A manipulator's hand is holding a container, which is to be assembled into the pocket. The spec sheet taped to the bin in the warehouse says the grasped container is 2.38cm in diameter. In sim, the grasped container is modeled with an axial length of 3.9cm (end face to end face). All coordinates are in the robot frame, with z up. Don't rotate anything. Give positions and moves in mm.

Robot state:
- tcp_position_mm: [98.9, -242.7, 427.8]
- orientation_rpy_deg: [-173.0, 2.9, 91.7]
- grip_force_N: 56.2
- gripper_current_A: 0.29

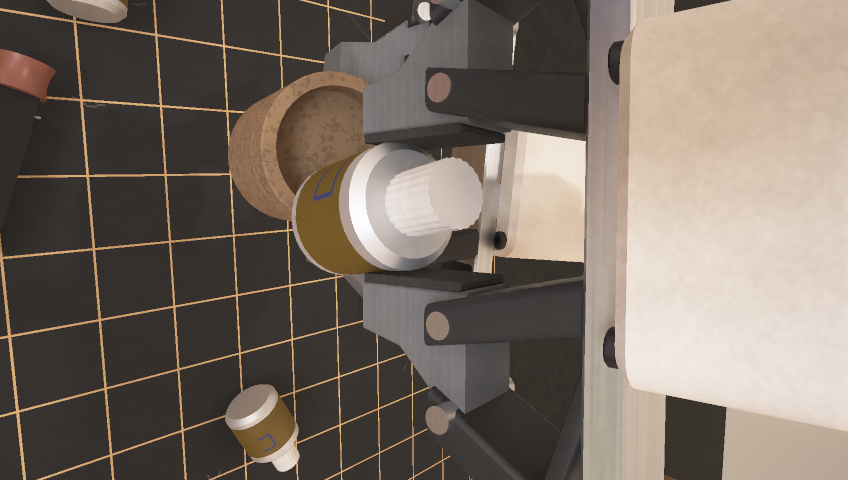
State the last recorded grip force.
56.2 N
